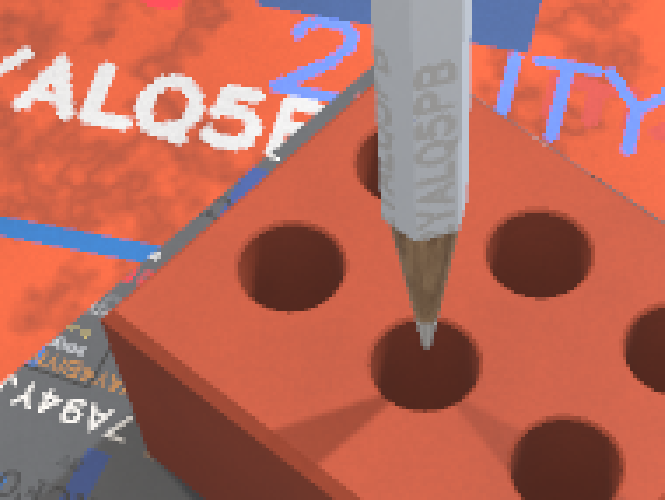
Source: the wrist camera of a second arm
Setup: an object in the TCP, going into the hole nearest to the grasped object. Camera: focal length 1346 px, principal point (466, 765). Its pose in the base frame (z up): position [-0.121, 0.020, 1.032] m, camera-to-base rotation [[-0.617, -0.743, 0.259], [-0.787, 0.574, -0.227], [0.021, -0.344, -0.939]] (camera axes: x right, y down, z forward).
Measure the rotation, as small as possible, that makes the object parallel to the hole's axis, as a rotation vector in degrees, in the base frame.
[-1, -2, 0]

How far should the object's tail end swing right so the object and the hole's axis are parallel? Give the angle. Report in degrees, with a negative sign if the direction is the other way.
0

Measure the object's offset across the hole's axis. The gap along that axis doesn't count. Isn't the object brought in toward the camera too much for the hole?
Yes

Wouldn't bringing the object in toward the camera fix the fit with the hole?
No

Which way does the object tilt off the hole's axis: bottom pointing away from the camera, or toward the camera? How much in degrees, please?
Toward, 2°

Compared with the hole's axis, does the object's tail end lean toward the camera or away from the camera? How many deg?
Away, 2°

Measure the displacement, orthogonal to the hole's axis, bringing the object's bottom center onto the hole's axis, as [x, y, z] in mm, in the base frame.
[1.4, -0.7, 0.0]
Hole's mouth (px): (424, 363)
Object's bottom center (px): (427, 345)
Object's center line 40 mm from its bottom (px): (422, 39)
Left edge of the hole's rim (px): (369, 363)
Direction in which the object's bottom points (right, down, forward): [-0.02, 0.38, 0.92]
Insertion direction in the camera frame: [-0.02, 0.34, 0.94]
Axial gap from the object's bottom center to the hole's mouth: 5 mm
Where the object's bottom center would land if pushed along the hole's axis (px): (427, 374)
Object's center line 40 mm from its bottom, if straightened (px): (423, 53)
